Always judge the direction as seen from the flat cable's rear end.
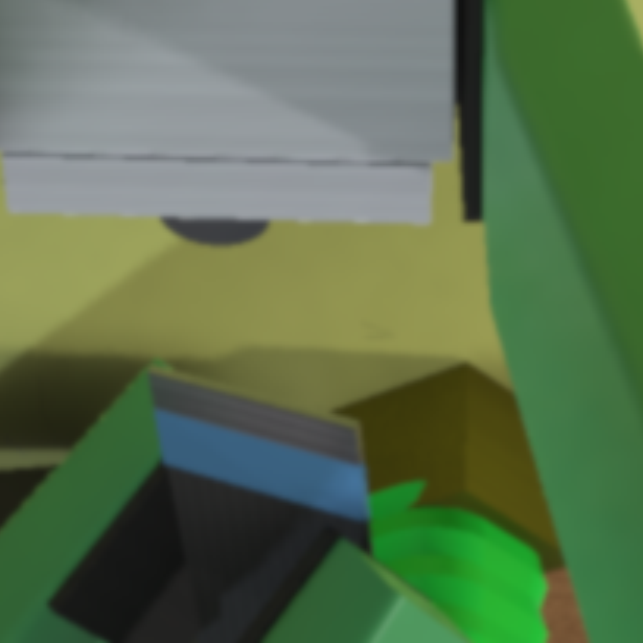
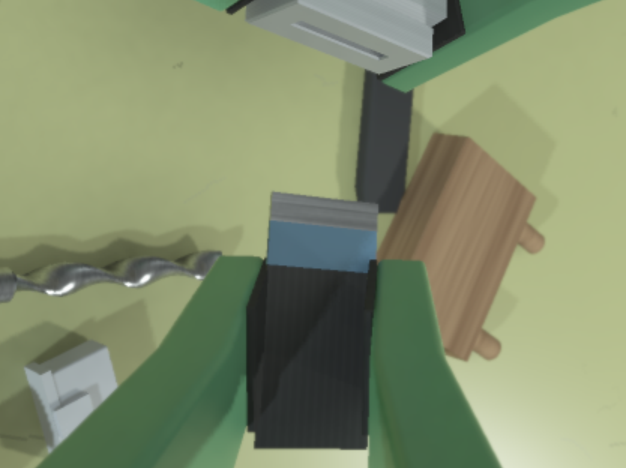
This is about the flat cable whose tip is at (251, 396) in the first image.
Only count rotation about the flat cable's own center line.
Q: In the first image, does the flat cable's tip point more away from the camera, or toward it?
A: toward

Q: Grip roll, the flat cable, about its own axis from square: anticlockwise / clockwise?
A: clockwise
